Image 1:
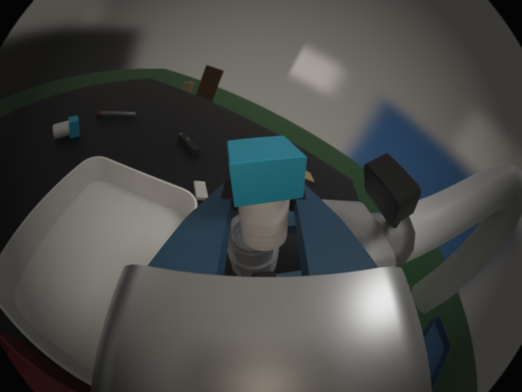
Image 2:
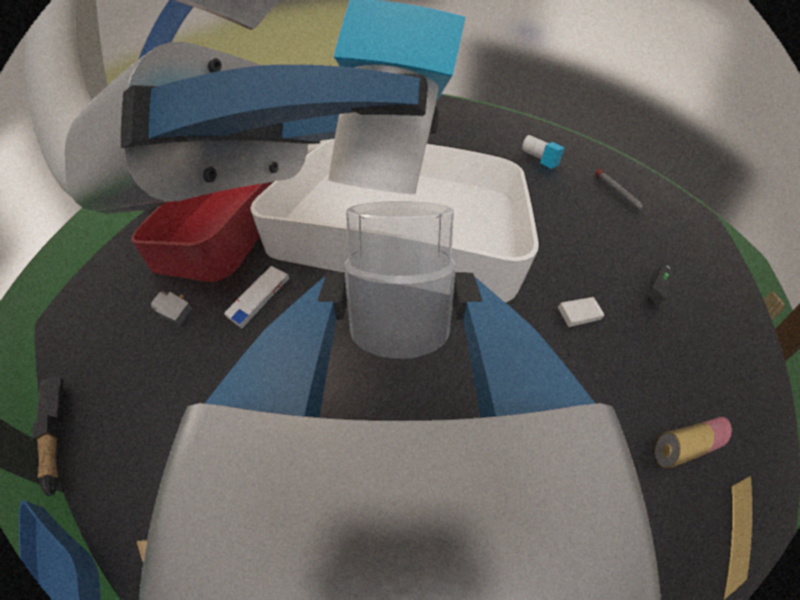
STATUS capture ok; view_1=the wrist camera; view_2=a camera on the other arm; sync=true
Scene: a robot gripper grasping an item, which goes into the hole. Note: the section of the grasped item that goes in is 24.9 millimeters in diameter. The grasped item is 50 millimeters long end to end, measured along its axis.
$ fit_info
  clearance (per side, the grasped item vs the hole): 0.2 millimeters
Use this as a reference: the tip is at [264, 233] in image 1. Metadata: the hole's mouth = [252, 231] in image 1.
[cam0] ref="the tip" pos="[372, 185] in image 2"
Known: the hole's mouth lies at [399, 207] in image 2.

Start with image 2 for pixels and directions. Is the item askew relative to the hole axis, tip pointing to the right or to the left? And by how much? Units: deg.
Left, 11.1°

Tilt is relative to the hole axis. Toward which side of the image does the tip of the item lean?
Left

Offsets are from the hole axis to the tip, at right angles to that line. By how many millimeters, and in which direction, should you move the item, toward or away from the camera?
5 mm away from the camera

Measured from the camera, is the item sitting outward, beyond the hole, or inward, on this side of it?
Inward

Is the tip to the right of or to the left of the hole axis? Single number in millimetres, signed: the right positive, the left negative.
-8

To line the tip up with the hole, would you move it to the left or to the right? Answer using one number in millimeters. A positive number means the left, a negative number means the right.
-8
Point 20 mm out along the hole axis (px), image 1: [251, 209]
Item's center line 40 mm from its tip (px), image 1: [262, 167]
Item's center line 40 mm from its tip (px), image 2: [399, 54]
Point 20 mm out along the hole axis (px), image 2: [399, 142]
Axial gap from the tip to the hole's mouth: 7 mm
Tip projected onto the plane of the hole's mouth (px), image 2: [372, 210]
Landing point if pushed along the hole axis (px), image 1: [264, 240]

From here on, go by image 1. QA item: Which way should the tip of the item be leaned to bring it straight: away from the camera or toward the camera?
The tip should be leaned 10.9° away from the camera.

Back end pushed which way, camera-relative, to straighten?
Toward the camera.
